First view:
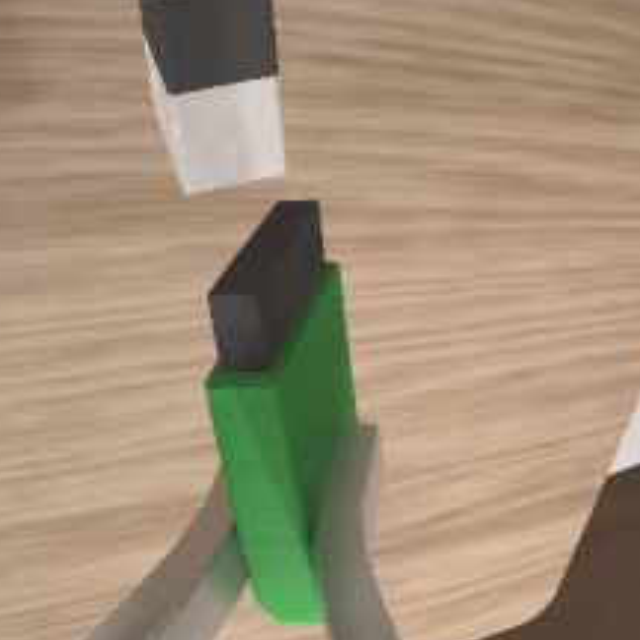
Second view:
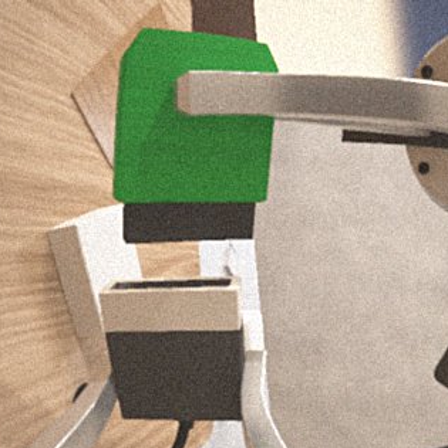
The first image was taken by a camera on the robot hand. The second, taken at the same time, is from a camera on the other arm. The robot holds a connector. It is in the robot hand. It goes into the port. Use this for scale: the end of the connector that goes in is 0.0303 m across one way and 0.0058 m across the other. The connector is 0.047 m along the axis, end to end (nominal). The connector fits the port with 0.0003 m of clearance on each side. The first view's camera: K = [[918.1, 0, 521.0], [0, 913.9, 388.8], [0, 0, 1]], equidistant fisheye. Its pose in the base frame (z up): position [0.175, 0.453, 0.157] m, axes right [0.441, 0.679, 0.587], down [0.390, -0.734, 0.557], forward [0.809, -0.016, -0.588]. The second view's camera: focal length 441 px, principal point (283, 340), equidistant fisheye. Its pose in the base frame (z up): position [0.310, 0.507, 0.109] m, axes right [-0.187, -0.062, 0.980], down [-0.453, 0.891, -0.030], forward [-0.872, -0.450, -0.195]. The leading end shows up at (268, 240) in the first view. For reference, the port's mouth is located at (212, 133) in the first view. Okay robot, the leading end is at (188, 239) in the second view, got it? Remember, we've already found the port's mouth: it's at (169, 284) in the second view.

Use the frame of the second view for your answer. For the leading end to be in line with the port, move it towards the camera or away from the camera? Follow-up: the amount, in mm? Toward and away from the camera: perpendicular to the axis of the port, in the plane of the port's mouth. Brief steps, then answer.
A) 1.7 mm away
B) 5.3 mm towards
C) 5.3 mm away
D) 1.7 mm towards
The second view: leading end at (188, 239), port at (169, 284)
The first view: leading end at (268, 240), port at (212, 133)
Let g be the gap along the axis, d the offset away from the second view's camera, and s the offset to the right in the second view
s ≈ 5.4 mm
In the second view it looks 9.9 mm out along the axis: 0.95 g + 0.3 d - 0.01 s = 9.9
In the first view it looks 4.6 mm across the axis (right is positive): -0.99 d - 0.12 s = 4.6
Solving: g = 12.2 mm, d = -5.3 mm
So: C
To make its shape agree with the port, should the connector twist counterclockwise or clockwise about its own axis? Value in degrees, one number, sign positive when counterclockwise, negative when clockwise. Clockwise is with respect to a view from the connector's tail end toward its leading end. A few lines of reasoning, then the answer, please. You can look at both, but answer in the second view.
Across its leading end, its midline runs from (123, 242) to (249, 237)
Matched to the port, that would run from (126, 236) to (254, 243)
So it's rolled about 26° counterclockwise
So: -26
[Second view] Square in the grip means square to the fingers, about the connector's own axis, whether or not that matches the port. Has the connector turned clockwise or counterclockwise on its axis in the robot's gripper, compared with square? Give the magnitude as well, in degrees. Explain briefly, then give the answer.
Across its leading end, its midline runs from (123, 242) to (249, 237)
Square in the fingers, that would run from (123, 242) to (249, 237)
So it's rolled about 0°
So: 0°
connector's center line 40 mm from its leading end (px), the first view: (312, 515)
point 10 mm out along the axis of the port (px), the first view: (223, 211)
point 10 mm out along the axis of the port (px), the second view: (166, 245)
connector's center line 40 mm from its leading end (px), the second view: (200, 66)
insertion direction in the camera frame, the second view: [0.00, 0.90, 0.43]
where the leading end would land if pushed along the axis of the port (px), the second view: (192, 288)
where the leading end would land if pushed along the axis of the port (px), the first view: (255, 143)
